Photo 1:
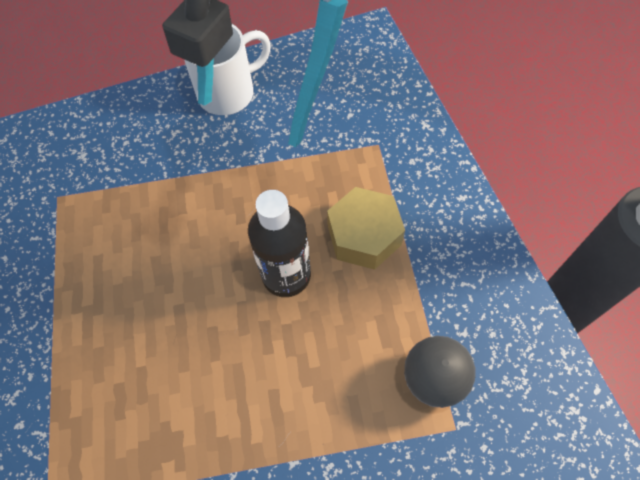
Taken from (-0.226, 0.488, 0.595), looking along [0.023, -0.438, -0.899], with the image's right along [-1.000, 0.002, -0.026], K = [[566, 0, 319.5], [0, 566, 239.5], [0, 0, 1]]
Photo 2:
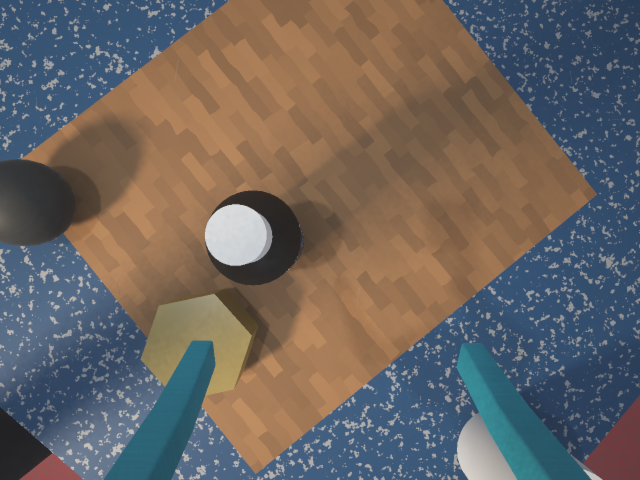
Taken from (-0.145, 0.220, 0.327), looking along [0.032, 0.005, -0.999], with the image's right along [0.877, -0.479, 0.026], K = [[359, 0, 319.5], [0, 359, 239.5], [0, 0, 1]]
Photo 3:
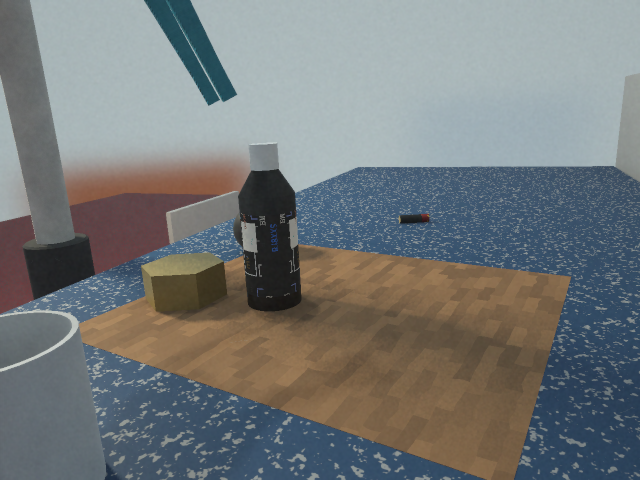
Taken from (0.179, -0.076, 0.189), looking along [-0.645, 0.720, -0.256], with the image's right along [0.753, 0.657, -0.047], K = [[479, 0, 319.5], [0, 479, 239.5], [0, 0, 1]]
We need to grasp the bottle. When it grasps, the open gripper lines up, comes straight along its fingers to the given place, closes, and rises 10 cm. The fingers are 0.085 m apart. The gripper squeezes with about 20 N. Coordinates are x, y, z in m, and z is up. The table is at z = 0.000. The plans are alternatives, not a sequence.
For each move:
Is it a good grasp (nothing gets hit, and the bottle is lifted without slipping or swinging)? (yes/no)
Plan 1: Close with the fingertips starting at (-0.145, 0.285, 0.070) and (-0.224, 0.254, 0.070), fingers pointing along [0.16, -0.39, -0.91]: no
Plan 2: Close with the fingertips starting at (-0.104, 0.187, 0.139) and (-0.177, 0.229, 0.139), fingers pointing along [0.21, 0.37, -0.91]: no
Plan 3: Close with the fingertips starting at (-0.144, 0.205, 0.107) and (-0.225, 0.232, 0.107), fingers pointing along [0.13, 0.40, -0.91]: no
